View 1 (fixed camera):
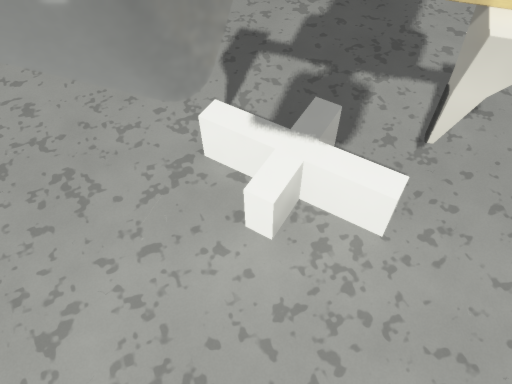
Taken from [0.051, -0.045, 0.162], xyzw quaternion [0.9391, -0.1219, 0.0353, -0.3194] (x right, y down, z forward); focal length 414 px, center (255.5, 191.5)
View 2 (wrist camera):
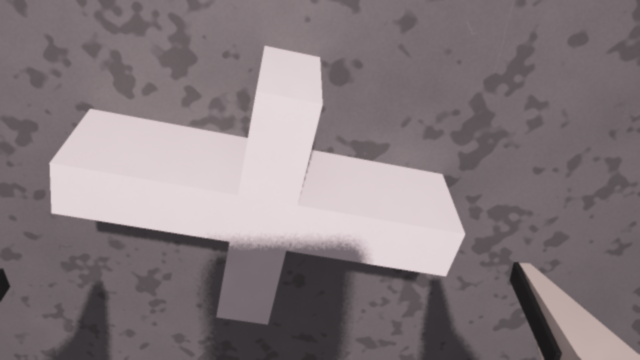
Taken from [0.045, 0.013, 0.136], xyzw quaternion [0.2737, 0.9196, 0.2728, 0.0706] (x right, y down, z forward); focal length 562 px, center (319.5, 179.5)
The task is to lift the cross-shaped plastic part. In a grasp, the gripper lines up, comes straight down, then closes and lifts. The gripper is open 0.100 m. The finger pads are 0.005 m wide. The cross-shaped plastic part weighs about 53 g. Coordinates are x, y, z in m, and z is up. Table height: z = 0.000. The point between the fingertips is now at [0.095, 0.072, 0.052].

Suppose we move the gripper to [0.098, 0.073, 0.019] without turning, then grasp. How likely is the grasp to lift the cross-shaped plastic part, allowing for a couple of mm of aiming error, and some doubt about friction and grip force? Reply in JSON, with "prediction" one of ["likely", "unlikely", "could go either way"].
{"prediction": "could go either way"}
